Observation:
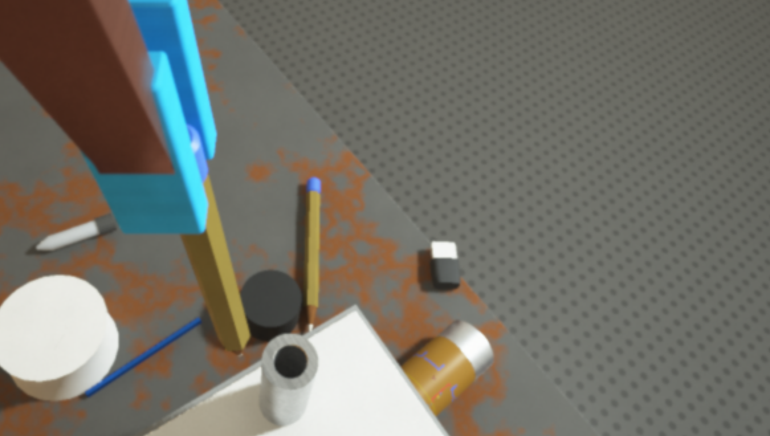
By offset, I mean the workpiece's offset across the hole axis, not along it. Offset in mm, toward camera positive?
2.7 mm
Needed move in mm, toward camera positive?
-2.7 mm
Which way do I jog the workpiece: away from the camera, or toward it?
away
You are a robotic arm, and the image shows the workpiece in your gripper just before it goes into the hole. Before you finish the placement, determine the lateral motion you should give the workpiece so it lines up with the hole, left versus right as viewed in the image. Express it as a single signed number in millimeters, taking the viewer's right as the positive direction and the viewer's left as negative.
+16.7 mm
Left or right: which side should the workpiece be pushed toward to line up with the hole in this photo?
right
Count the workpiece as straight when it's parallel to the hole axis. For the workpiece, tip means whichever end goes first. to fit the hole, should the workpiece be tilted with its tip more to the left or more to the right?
left
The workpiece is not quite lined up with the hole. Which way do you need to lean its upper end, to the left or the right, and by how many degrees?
To the right, 6°
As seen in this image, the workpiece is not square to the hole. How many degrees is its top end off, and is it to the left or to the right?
6 degrees, to the left
